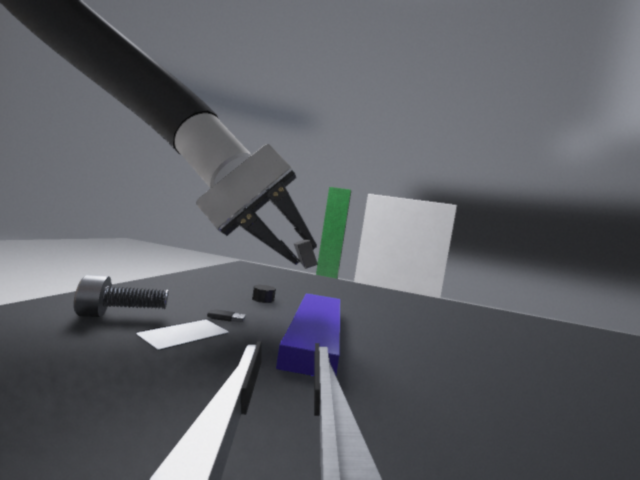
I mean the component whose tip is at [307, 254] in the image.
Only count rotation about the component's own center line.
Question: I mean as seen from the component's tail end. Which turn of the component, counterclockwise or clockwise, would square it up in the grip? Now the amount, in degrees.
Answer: 22° clockwise
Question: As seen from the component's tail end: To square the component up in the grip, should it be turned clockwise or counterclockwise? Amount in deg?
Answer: 22° clockwise
